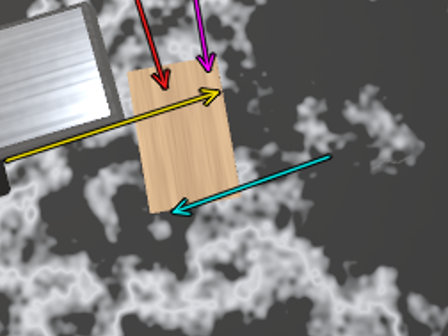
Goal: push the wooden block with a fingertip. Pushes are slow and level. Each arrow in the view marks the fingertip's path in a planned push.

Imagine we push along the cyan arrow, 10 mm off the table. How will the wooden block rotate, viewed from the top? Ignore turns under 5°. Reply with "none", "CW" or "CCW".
CW
